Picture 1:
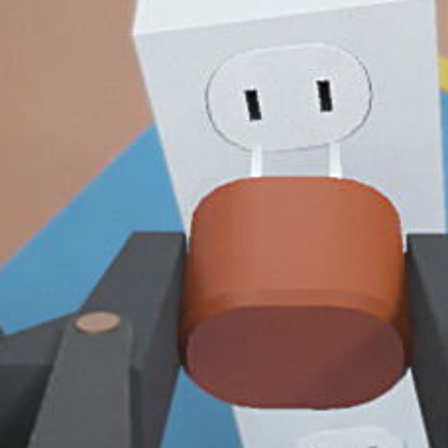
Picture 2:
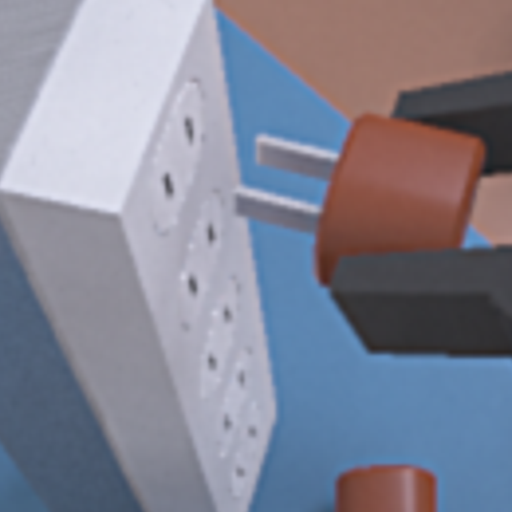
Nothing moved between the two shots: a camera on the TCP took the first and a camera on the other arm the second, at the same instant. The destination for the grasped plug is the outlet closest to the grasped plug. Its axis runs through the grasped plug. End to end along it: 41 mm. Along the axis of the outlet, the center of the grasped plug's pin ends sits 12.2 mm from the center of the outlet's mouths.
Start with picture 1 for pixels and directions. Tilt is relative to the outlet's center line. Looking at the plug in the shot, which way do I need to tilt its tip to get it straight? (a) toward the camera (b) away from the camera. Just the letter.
b
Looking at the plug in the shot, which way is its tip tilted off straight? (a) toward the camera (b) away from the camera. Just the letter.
a
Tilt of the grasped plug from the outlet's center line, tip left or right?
right
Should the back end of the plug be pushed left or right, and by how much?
Right, 3°
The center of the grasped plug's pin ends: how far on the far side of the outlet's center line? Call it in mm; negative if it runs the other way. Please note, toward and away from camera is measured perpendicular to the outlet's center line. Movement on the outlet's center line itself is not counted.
2.1
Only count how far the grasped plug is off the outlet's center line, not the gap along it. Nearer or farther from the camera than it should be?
farther
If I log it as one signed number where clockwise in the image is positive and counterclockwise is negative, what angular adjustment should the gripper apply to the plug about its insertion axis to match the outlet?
-7°
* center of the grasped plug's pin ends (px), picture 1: (296, 154)
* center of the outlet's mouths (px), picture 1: (289, 100)
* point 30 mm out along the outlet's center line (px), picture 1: (296, 221)
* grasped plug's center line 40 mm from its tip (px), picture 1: (295, 357)
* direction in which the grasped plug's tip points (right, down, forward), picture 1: [0.02, -0.62, 0.78]
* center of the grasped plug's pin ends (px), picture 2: (245, 174)
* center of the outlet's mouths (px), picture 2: (178, 157)
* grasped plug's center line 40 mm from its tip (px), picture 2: (462, 228)
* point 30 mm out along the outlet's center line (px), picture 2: (341, 187)
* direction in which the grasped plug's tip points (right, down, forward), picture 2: [-0.94, -0.23, 0.23]
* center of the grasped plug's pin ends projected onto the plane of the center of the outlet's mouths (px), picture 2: (181, 161)
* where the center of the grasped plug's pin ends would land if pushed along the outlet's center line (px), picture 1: (293, 109)
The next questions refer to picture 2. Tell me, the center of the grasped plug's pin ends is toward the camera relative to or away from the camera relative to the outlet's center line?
away
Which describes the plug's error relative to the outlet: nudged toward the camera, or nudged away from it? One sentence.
It's nudged away from the camera.
